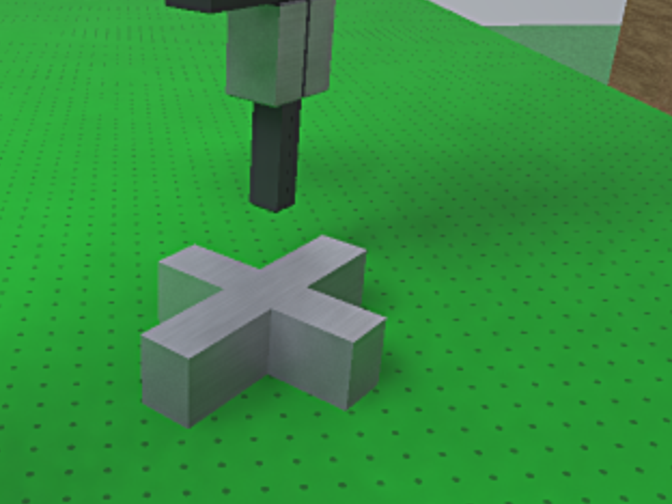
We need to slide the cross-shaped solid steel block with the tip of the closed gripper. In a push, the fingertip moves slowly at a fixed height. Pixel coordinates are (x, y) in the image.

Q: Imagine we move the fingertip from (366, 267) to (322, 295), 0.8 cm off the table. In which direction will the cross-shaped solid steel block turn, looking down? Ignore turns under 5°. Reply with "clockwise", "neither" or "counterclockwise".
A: neither
